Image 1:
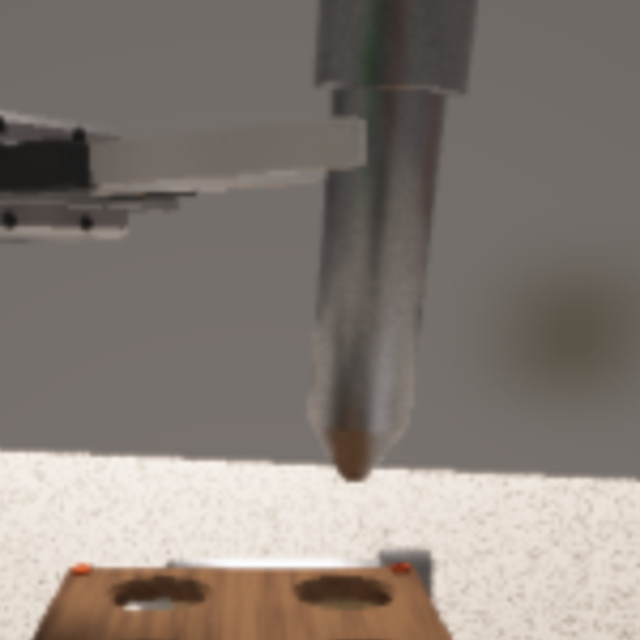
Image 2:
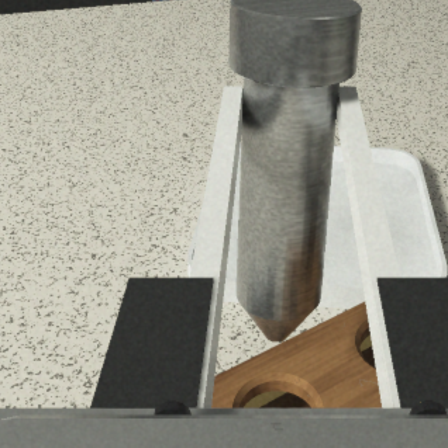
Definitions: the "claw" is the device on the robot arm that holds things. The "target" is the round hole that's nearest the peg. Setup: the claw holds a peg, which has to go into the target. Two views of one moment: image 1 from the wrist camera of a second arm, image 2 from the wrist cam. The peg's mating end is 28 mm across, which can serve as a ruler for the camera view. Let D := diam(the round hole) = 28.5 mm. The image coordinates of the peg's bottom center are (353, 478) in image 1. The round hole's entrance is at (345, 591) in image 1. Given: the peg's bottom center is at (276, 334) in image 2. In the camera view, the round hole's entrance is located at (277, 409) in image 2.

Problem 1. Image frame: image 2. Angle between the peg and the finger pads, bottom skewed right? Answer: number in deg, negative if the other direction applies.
-3

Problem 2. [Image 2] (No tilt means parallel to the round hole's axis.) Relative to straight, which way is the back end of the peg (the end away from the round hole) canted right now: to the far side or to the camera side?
Far side

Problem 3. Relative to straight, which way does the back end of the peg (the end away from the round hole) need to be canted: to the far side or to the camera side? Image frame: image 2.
Camera side

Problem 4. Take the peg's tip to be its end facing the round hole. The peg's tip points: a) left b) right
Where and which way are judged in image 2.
a
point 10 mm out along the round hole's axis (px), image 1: (346, 559)
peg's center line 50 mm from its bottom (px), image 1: (370, 291)
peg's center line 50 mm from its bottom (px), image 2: (284, 202)
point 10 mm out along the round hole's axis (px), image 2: (278, 388)
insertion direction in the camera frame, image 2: [-0.01, 0.92, 0.39]
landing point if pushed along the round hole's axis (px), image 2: (275, 407)
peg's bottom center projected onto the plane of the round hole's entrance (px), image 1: (348, 591)
